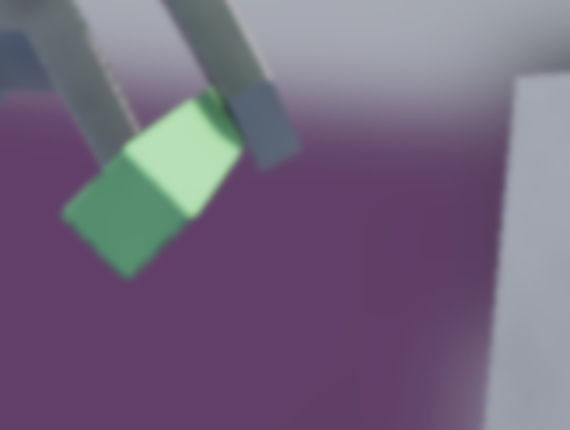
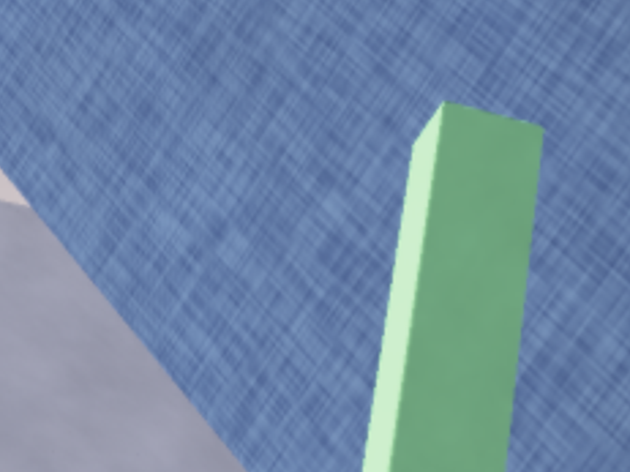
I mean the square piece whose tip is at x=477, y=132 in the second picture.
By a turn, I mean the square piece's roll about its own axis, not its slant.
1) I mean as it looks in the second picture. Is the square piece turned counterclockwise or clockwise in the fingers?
clockwise
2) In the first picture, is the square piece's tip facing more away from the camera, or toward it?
toward
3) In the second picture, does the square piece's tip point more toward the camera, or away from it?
away
